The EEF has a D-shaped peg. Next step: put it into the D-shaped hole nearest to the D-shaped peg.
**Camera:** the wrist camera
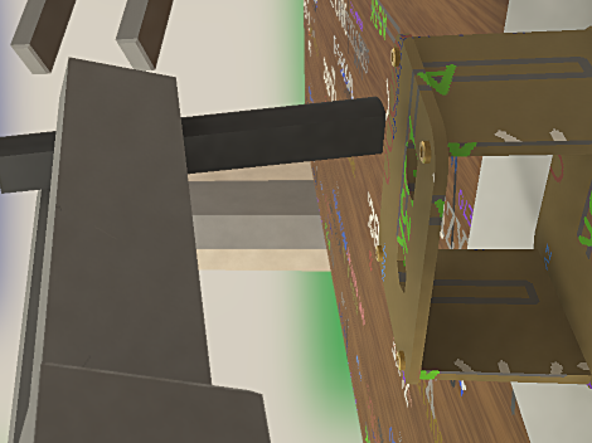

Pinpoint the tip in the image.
[379, 125]
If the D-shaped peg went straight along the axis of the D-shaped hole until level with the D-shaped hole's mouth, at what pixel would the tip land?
[408, 124]
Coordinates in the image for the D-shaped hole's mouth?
[412, 170]
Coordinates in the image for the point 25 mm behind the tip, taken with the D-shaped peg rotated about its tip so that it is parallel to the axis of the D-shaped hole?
[250, 128]
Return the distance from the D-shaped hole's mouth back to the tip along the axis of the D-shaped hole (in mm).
6
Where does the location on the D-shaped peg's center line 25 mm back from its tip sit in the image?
[252, 138]
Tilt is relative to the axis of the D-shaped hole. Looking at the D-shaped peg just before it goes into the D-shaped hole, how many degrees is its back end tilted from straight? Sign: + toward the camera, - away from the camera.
+8°
